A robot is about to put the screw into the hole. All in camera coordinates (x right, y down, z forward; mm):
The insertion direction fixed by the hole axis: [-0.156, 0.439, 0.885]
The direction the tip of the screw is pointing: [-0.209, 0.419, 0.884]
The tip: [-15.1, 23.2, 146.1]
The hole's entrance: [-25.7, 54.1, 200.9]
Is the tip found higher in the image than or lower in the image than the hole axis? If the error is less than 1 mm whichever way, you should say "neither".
higher
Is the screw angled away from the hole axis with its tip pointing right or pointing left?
left
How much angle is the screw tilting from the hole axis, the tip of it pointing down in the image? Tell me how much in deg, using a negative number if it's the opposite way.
-1
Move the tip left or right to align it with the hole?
left
